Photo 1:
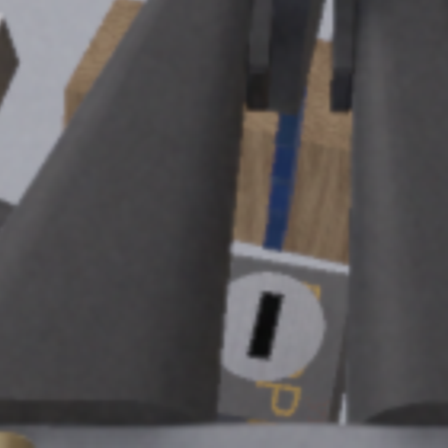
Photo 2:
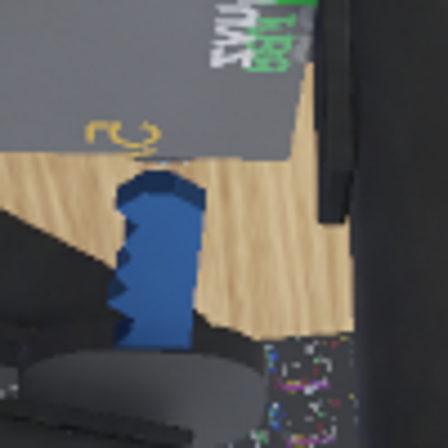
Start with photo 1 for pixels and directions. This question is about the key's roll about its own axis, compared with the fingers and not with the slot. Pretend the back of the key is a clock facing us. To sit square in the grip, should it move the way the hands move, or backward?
It should move backward, 8.3°.
